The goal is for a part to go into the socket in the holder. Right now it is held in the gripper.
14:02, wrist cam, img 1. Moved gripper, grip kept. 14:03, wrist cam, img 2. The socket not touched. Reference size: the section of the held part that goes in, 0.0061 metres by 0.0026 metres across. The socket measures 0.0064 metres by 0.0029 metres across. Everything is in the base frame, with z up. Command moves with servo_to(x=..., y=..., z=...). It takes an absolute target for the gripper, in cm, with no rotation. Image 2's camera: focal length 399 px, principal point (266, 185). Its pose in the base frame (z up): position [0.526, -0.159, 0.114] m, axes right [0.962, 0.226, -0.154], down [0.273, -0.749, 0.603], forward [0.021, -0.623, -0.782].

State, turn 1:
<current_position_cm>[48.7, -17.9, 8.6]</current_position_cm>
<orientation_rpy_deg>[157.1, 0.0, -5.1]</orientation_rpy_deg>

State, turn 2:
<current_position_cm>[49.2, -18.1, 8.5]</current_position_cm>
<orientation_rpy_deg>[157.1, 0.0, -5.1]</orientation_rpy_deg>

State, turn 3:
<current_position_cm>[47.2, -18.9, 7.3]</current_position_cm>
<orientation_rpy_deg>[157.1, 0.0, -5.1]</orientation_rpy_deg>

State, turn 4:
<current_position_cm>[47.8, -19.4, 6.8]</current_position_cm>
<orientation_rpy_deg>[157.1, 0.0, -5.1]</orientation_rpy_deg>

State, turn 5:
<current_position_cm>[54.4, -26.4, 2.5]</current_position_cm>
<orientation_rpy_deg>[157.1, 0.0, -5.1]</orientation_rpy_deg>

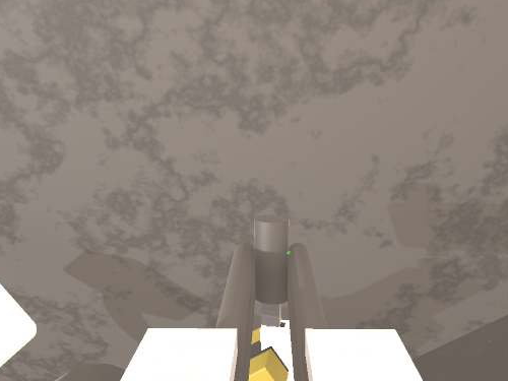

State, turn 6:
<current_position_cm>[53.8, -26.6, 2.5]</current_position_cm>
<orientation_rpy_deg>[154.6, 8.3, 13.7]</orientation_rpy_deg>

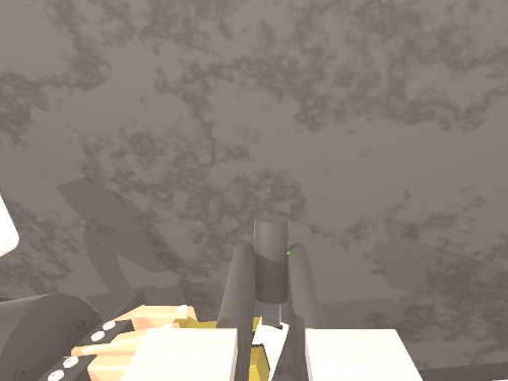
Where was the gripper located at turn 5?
[54.4, -26.4, 2.5]
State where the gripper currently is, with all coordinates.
[53.8, -26.6, 2.5]
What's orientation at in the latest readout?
[154.6, 8.3, 13.7]
